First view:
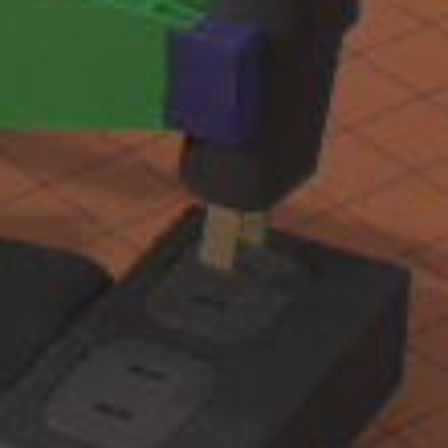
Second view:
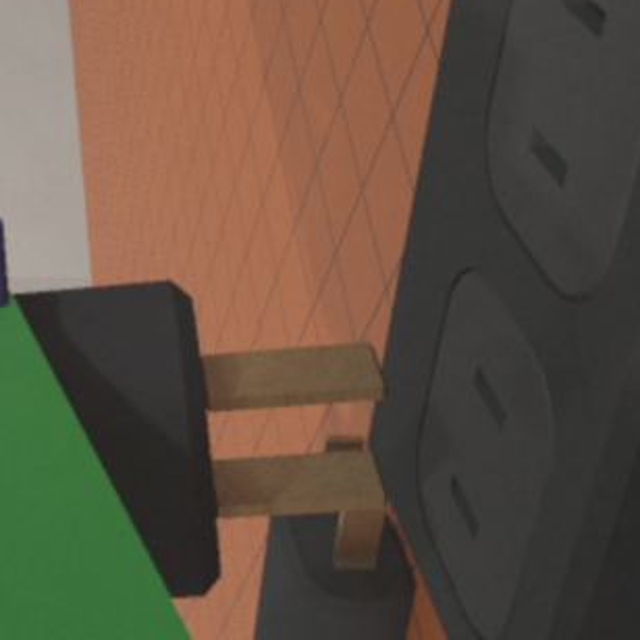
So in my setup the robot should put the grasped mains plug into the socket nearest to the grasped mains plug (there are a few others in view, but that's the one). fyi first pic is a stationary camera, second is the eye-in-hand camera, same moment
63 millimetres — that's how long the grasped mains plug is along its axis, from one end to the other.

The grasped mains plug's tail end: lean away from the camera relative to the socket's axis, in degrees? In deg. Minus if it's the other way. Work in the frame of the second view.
9.2
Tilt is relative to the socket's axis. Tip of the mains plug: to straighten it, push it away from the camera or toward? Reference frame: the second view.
Away
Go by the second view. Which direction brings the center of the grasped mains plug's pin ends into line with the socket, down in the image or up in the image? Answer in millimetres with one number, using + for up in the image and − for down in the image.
-3
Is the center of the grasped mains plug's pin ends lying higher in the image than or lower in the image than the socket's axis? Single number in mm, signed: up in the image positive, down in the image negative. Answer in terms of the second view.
3
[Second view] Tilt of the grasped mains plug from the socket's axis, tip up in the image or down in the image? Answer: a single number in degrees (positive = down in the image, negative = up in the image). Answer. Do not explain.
-3.8
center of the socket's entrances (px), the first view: (227, 285)
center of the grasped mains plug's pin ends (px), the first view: (231, 254)
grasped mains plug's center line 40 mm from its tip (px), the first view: (269, 52)
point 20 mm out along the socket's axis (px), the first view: (230, 192)
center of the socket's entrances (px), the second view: (476, 453)
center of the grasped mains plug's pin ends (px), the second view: (380, 425)
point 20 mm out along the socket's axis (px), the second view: (254, 454)
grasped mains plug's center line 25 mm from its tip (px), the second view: (104, 444)
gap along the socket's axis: 8 mm
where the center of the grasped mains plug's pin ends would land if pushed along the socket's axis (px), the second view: (474, 424)
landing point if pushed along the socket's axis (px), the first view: (230, 293)
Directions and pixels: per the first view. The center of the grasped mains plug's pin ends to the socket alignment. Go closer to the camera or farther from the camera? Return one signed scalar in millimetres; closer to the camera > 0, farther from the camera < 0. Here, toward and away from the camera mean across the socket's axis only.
-2
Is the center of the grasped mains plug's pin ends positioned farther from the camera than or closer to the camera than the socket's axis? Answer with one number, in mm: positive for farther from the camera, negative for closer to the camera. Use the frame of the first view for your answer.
-2
